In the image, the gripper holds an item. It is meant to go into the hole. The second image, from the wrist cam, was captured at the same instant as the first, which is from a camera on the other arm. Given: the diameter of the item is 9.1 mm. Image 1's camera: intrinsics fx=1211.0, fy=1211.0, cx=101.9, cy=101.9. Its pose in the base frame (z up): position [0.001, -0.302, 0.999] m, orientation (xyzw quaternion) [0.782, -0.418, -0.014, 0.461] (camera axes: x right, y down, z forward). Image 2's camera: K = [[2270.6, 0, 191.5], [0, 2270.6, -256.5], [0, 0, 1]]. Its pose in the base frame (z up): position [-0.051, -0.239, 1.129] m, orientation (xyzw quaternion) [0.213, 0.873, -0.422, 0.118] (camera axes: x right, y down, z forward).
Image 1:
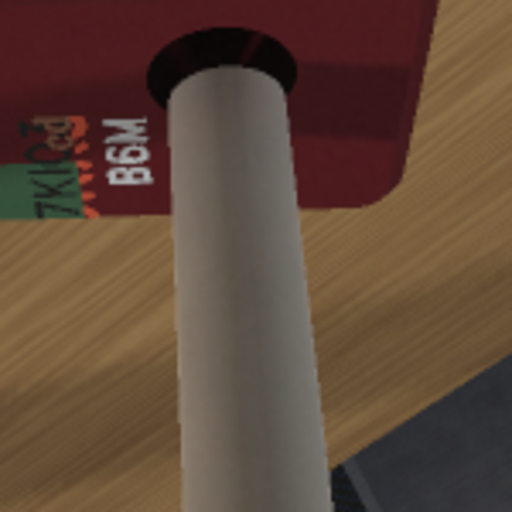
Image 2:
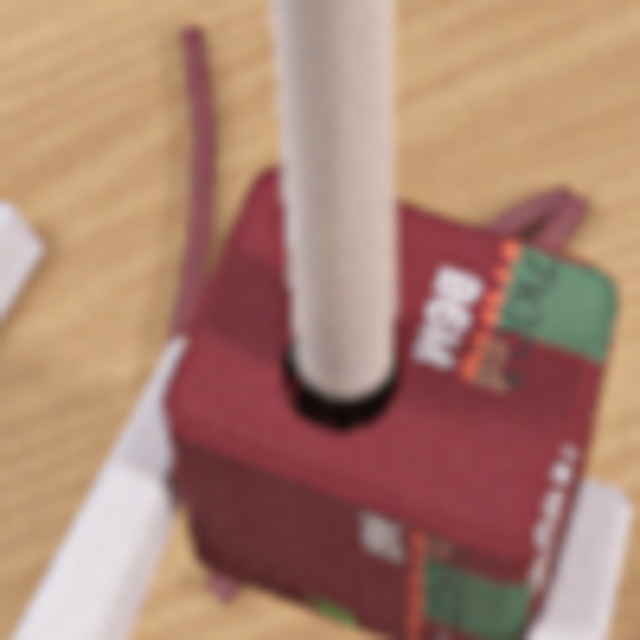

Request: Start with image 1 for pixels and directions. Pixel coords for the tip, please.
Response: (226, 104)
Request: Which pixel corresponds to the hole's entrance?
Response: (221, 77)
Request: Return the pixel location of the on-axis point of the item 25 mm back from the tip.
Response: (249, 406)
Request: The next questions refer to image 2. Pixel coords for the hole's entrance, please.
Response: (340, 375)
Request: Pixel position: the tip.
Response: (344, 349)
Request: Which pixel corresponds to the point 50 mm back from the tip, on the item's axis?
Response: (336, 101)
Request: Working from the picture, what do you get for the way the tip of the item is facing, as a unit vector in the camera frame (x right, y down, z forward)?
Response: [0.07, 0.60, 0.80]
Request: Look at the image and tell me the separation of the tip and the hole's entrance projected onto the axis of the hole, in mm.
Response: 0.9 mm
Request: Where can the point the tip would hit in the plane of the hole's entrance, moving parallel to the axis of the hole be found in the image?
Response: (344, 353)
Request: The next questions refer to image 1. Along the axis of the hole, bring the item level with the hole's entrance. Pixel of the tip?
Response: (226, 96)
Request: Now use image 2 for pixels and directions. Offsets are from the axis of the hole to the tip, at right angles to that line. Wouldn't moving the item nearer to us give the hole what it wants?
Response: Yes
